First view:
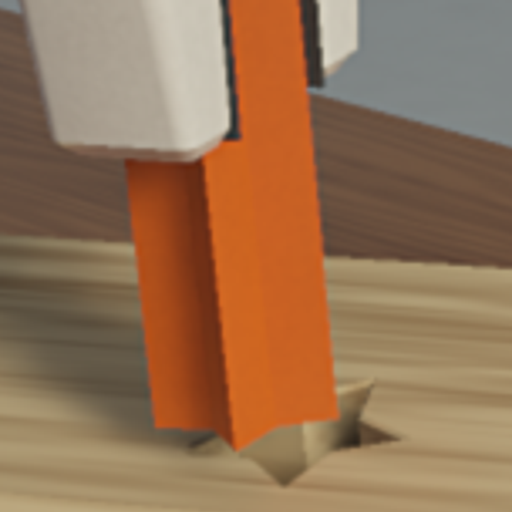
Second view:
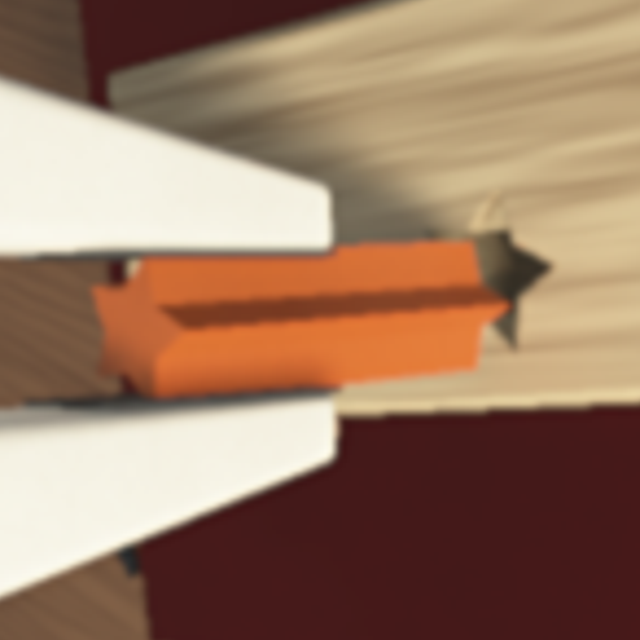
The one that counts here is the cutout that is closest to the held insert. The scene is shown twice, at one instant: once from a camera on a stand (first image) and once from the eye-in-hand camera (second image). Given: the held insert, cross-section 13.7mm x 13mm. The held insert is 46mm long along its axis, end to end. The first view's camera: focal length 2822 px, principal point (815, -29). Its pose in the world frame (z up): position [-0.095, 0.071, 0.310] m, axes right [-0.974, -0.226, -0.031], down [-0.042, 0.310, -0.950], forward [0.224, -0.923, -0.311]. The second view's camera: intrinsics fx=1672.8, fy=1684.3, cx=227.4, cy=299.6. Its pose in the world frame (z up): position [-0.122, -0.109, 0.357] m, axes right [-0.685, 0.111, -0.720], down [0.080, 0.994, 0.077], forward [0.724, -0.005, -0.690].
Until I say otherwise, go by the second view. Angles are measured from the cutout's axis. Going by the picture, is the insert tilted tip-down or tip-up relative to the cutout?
tip-down
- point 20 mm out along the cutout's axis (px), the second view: (363, 286)
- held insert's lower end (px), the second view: (458, 305)
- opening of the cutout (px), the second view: (485, 273)
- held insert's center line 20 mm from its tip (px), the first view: (225, 161)
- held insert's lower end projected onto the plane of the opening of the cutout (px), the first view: (255, 445)
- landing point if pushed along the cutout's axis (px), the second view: (475, 303)
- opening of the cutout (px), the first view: (295, 428)

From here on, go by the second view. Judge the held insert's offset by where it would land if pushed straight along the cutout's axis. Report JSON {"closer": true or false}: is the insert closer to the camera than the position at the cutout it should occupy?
{"closer": false}

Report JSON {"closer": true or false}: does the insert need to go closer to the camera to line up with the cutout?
{"closer": true}
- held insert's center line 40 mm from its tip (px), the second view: (180, 328)

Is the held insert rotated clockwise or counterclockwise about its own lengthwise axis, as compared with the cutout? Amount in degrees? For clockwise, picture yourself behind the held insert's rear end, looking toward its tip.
clockwise, 4 degrees
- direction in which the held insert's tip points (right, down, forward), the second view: [0.73, -0.05, 0.68]
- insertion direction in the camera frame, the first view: [0.03, 0.95, 0.31]

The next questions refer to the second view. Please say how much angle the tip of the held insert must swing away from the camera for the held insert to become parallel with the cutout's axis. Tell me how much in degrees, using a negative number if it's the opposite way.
1
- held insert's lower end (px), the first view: (252, 410)
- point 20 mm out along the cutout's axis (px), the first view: (271, 187)
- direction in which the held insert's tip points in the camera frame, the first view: [0.04, 0.96, 0.28]

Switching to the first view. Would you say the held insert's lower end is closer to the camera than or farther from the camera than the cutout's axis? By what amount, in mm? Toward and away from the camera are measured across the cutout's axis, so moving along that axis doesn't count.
closer, 2.0 mm
